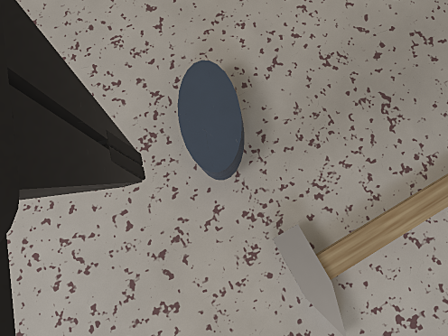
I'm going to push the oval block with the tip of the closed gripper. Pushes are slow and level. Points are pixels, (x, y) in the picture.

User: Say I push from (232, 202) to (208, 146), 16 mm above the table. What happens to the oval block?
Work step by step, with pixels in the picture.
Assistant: In the picture, it goes mostly up.
The center of mass is at (212, 121).
The push's line passes left of the center of mass.
Pushing up, left of the center of mass, turns it clockwise.
Answer: It slides, and turns clockwise by about 10° (seen from above).
